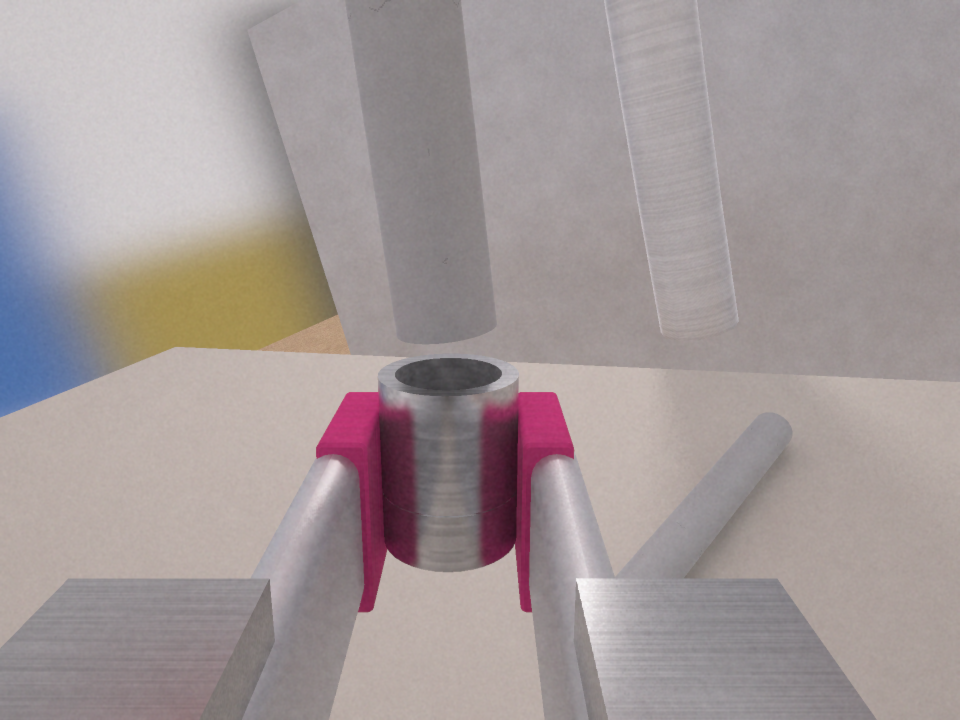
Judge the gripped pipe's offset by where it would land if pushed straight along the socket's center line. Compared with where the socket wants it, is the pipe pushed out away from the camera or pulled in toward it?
Pushed out
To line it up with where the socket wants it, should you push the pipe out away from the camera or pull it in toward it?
Pull in
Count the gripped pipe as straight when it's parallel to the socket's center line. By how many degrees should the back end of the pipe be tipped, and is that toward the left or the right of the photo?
7°, toward the right.
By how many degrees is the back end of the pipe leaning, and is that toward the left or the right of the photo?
7°, toward the left.
